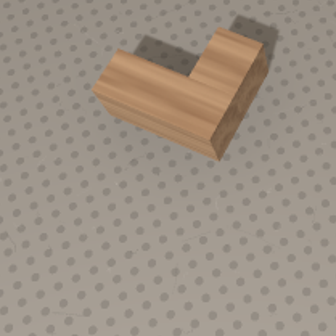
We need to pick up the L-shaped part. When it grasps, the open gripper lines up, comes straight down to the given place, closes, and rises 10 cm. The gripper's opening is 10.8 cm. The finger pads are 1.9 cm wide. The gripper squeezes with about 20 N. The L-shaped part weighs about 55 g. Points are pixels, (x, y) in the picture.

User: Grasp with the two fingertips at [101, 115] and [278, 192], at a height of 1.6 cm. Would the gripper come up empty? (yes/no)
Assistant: yes
